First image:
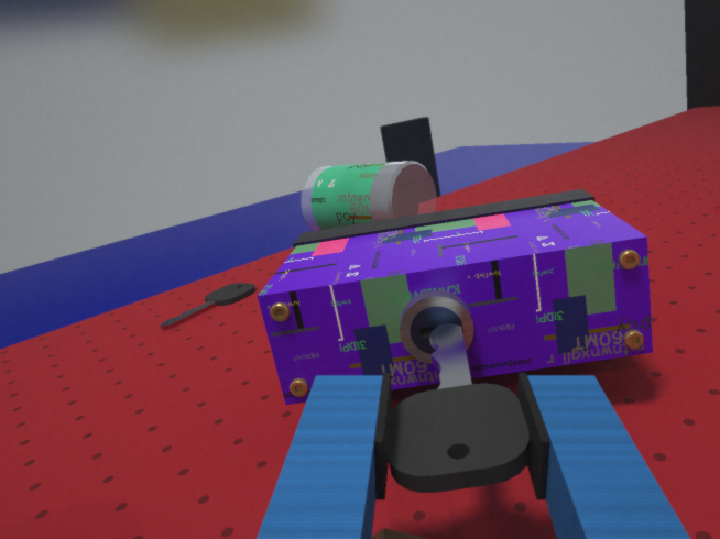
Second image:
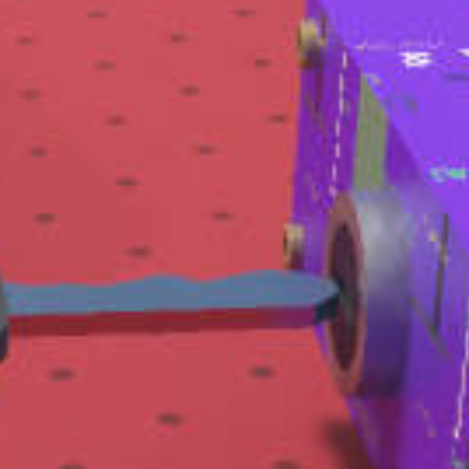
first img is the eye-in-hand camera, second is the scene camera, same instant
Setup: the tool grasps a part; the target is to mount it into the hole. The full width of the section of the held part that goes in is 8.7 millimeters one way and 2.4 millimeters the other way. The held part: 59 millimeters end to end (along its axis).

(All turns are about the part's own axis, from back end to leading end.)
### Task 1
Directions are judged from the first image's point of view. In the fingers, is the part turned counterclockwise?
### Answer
yes

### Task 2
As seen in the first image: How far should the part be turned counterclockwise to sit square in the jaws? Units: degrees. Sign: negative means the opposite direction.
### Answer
-9

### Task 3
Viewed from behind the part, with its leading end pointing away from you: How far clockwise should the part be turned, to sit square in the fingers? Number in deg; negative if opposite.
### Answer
9
